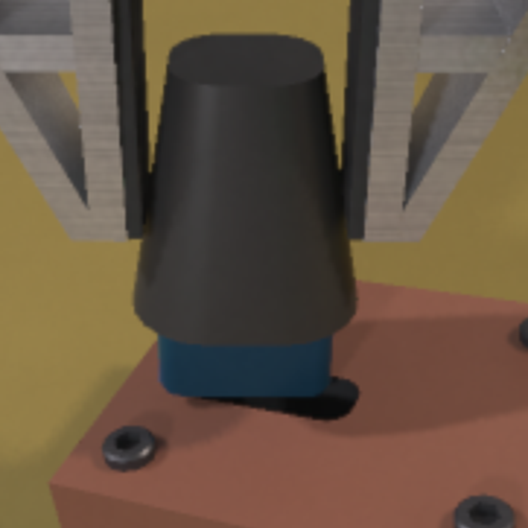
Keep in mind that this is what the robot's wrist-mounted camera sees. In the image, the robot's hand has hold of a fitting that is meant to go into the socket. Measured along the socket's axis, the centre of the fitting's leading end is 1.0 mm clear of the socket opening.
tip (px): [245, 380]
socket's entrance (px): [268, 387]
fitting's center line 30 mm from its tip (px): [245, 93]
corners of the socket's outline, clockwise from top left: [198, 353], [367, 381], [345, 425], [171, 393]
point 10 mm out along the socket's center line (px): [257, 302]
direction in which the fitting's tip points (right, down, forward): [0.00, 0.84, 0.54]
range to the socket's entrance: 11.1 cm
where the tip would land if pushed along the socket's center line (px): [246, 388]
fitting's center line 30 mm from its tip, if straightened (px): [203, 94]
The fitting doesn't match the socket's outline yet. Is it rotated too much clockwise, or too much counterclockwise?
It's rotated too much counterclockwise.
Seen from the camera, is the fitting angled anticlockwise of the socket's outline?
Yes
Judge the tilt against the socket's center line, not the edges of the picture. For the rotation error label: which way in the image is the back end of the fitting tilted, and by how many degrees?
Right, 7°
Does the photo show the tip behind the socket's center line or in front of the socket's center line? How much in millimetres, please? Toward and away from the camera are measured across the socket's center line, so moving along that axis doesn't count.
behind, 0.3 mm
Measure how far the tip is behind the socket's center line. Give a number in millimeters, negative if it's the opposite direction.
0.3
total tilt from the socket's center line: 7°
